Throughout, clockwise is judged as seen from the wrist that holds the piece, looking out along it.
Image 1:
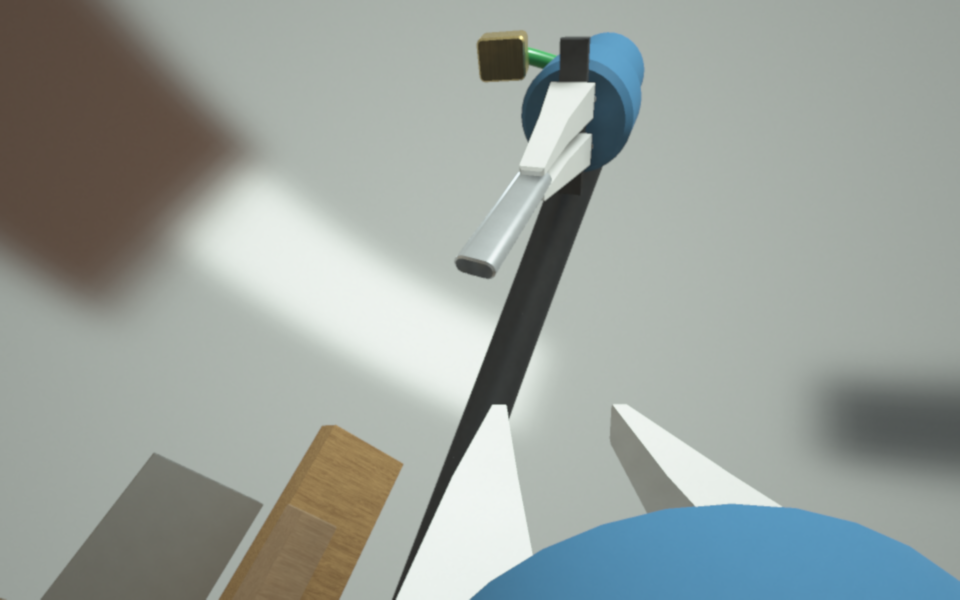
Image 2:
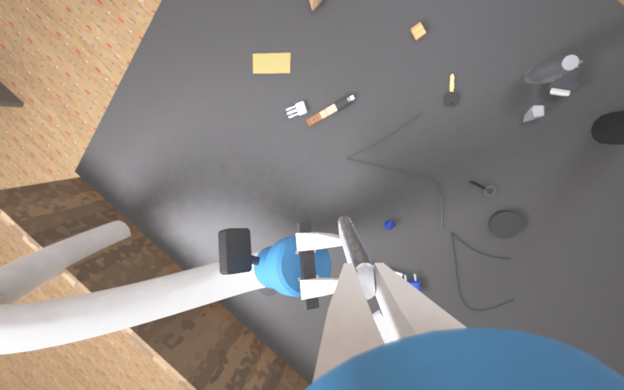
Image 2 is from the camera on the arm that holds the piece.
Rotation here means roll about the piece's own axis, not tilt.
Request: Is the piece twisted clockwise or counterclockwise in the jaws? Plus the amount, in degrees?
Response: 6 deg counterclockwise
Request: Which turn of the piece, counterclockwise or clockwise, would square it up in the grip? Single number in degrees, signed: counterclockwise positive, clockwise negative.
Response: -6
